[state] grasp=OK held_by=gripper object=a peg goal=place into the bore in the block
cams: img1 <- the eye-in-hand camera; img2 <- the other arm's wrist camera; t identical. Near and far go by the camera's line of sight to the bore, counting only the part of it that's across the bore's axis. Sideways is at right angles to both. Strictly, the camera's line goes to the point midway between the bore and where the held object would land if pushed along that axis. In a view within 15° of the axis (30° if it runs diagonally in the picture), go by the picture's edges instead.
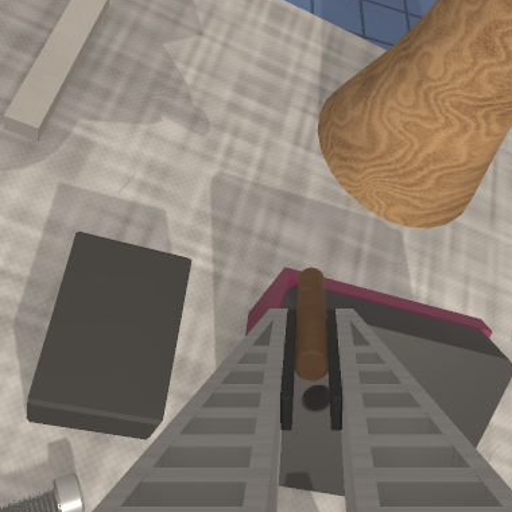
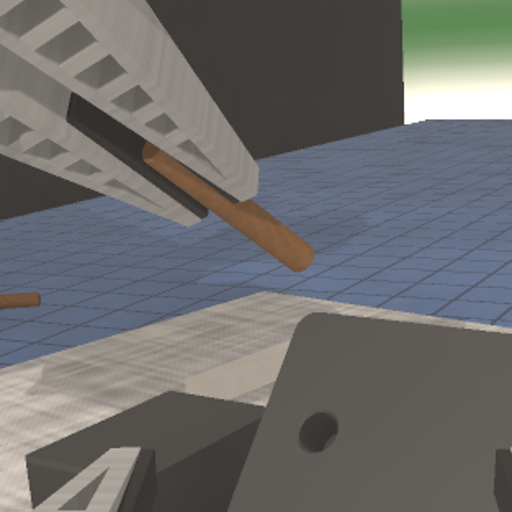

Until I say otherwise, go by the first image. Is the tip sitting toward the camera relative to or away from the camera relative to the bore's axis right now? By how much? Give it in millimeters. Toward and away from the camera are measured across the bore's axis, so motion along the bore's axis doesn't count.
toward, 39 mm
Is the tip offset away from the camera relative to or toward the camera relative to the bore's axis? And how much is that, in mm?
toward, 39 mm
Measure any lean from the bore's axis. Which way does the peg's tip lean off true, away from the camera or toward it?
Away
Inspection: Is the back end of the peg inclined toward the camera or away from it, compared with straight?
The back end is inclined 5° toward the camera.
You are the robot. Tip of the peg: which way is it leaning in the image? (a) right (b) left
a
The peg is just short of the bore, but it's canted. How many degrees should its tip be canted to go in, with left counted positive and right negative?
+10°
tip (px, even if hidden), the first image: (311, 279)
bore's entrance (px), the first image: (317, 398)
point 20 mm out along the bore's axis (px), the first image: (332, 440)
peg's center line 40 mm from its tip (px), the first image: (311, 351)
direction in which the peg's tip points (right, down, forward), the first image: [0.00, -0.34, 0.94]
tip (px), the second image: (303, 259)
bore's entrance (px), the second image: (317, 431)
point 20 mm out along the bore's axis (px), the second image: (270, 392)
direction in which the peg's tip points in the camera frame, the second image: [0.60, 0.40, 0.69]
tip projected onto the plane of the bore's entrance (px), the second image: (311, 268)
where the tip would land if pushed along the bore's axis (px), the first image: (308, 273)
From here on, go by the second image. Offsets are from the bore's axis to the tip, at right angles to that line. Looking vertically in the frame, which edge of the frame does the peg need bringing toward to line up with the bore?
The bottom edge
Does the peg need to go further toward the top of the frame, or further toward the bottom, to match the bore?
Further toward the bottom
